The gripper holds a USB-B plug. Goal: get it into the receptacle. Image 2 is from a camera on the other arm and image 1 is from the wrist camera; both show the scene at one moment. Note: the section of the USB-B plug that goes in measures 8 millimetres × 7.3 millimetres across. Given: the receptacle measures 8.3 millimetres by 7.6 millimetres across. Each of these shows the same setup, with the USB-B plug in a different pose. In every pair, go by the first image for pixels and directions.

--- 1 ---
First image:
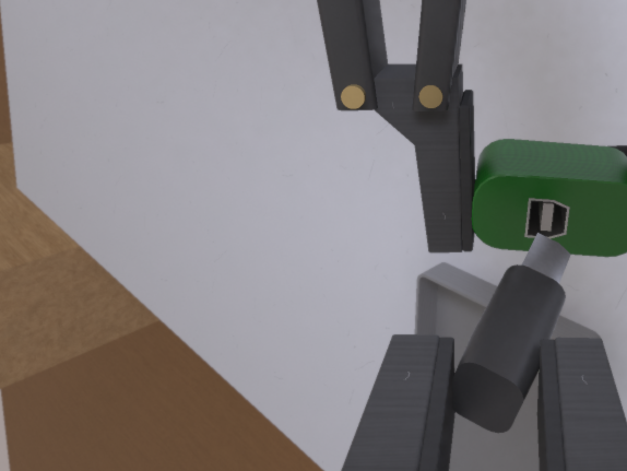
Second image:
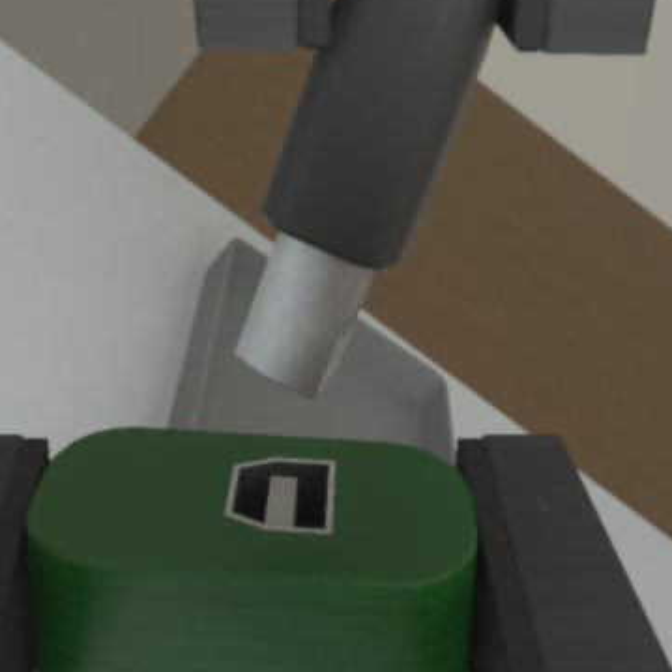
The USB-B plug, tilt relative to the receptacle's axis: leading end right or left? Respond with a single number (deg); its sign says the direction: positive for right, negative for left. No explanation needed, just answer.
18.6

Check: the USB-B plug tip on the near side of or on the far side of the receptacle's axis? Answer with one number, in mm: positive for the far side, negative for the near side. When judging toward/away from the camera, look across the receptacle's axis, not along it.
1.3

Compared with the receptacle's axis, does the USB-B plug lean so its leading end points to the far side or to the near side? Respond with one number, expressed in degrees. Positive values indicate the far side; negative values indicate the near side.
-1.8

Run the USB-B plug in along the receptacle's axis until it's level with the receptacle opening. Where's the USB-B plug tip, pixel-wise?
(546, 224)

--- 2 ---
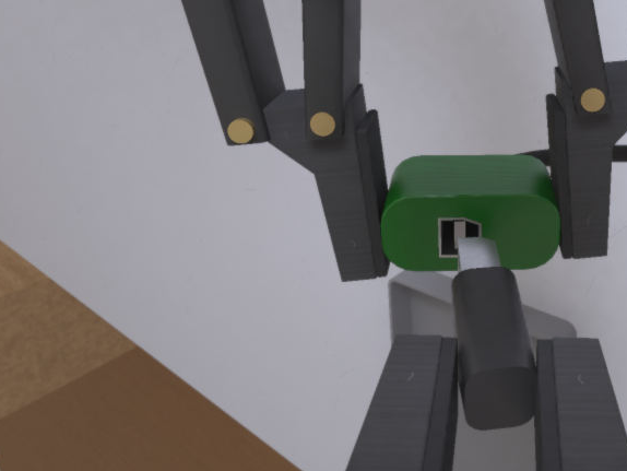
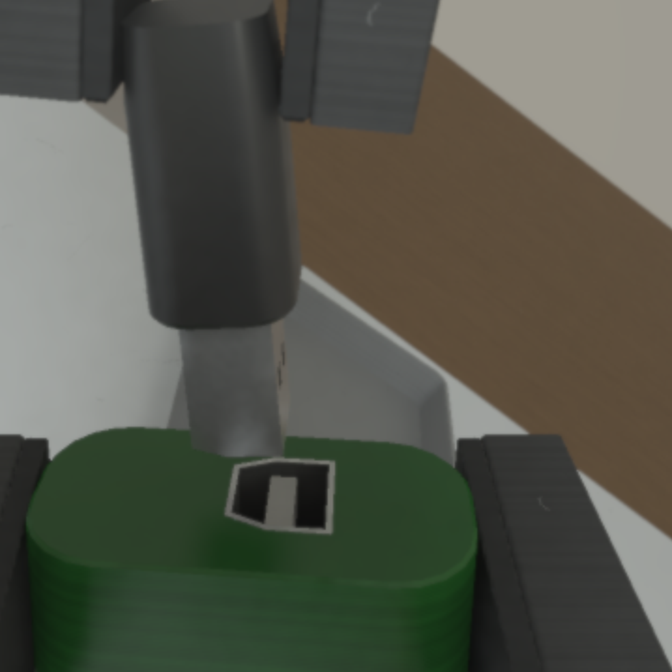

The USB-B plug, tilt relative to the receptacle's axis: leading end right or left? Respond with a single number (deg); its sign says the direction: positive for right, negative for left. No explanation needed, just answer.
-5.6

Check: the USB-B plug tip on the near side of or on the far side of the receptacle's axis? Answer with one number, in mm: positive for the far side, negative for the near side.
0.0

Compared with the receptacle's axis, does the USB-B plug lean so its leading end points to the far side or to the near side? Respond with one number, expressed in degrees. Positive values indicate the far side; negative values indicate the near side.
-1.4

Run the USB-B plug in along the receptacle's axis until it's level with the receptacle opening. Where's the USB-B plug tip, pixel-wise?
(476, 237)

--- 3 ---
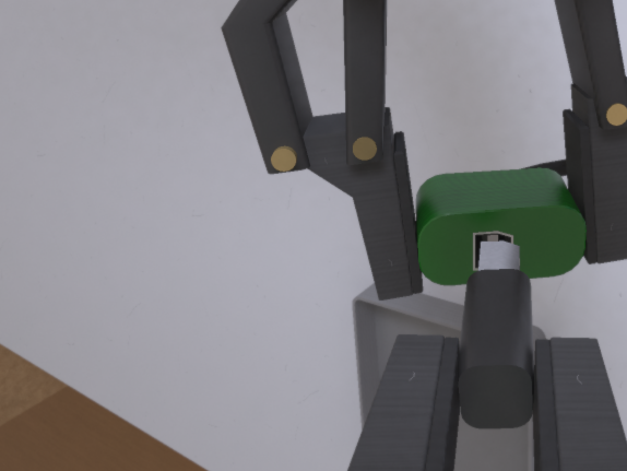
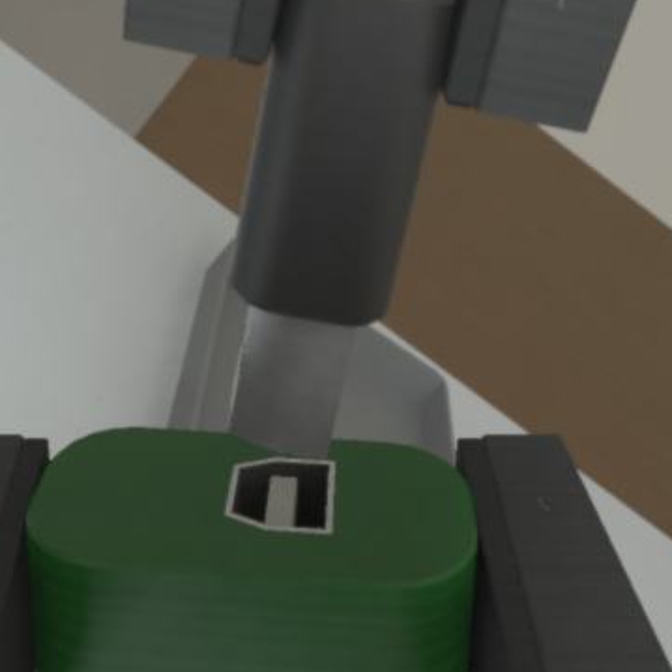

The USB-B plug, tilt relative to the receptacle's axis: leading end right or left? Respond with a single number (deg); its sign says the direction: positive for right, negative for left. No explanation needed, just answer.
9.6

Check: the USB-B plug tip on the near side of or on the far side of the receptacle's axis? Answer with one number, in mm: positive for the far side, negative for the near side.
-4.4

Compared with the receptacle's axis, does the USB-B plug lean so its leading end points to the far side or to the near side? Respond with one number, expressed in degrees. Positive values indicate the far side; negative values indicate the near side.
2.3

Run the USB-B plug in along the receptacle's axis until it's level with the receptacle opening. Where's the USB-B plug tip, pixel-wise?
(493, 231)

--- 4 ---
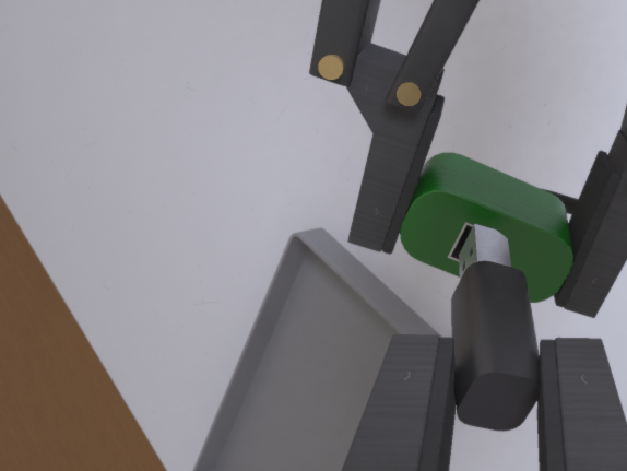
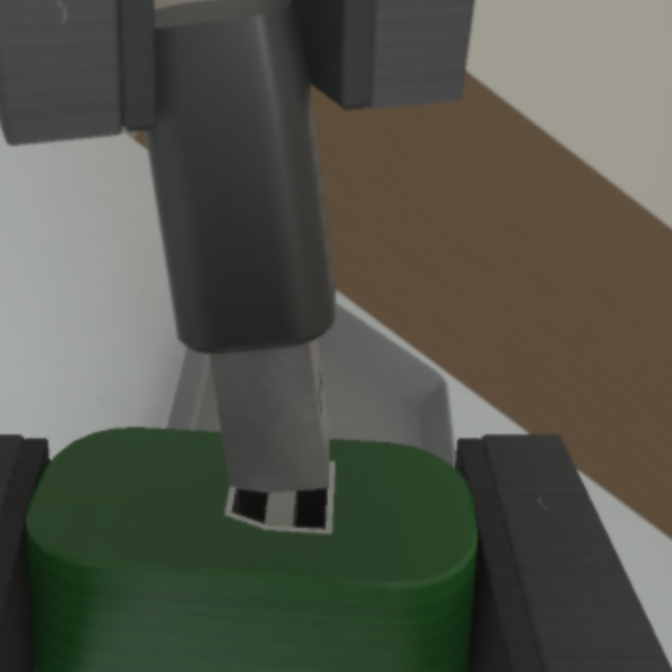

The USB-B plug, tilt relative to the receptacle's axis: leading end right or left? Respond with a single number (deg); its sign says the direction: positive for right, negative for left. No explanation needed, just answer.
-6.6

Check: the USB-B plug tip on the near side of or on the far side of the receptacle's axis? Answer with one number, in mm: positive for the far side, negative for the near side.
-5.5

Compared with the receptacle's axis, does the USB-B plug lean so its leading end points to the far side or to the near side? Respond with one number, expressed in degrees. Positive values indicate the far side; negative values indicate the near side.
-6.8

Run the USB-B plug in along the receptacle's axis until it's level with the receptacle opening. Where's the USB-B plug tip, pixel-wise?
(485, 224)

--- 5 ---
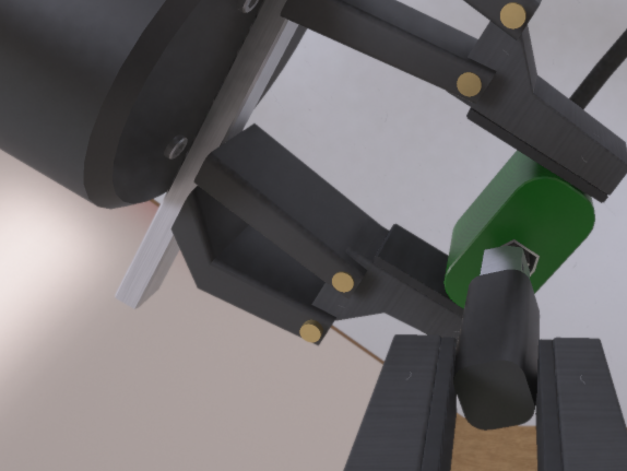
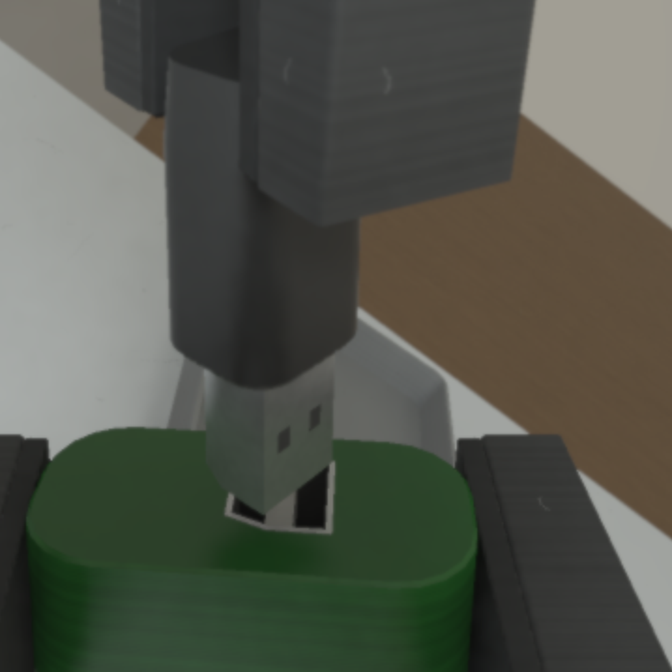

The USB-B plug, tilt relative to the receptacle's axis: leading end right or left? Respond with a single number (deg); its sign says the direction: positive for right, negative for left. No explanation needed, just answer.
2.8

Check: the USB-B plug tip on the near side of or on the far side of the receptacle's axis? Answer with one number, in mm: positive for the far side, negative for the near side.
-2.4

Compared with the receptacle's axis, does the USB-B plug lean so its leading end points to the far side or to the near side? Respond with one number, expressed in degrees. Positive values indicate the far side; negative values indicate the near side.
2.2

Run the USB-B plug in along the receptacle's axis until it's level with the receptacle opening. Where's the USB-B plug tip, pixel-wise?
(508, 251)
